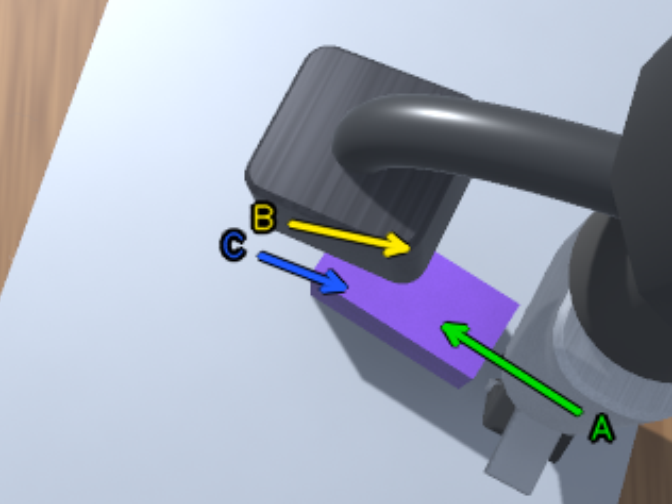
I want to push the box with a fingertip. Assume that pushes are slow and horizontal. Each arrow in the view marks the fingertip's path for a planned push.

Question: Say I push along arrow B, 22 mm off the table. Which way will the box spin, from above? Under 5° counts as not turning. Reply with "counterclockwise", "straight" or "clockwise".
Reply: clockwise
